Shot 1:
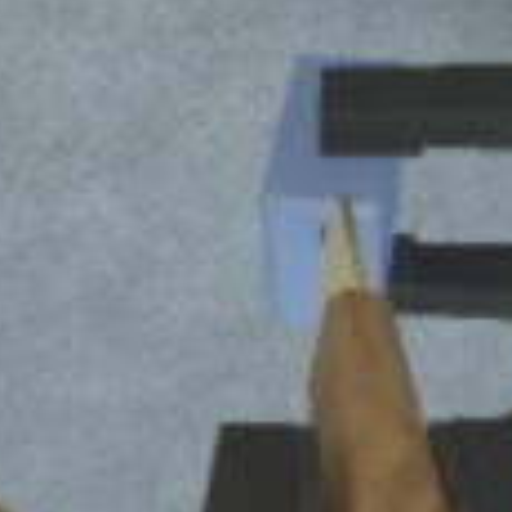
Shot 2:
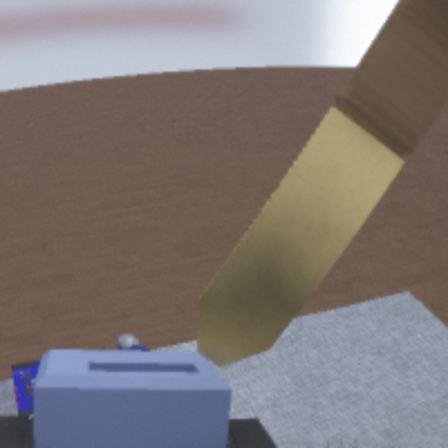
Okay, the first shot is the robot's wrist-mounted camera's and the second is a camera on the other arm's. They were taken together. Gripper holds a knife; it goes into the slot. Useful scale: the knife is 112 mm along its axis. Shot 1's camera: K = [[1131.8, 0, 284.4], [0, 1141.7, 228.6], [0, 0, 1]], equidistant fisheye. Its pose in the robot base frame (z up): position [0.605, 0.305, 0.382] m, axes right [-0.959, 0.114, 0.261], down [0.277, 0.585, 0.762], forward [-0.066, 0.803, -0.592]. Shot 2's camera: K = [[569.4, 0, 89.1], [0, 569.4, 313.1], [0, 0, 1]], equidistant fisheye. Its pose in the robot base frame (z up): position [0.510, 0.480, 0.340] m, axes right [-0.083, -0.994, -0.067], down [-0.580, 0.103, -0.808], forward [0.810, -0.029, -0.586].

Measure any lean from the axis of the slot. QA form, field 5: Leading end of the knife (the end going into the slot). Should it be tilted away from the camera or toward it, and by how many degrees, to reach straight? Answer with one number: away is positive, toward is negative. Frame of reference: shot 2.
-7°
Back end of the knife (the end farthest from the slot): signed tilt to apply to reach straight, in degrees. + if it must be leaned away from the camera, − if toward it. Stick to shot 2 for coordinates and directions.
7°
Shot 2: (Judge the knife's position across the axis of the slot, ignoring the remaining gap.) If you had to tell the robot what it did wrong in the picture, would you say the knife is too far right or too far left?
I'd say it's too far right.
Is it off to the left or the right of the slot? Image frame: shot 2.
right
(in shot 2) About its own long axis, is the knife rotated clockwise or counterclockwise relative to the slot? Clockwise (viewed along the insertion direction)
Clockwise
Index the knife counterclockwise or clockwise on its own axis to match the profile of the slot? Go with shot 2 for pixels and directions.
Counterclockwise
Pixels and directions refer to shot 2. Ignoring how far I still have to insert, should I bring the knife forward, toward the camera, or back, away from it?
I should bring it forward.
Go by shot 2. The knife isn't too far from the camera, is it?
Yes, it is.
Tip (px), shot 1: (331, 226)
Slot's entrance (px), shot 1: (338, 266)
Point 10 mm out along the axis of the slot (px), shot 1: (329, 311)
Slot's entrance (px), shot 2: (143, 367)
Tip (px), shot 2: (208, 358)
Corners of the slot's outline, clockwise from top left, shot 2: (88, 362), (193, 363), (199, 372), (88, 370)
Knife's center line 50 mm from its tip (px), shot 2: (372, 128)
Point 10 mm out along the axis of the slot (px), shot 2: (145, 311)
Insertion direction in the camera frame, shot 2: [-0.02, 0.98, 0.18]
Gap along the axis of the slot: 1.5 mm
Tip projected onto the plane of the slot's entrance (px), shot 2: (207, 366)
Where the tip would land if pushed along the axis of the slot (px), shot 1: (332, 219)
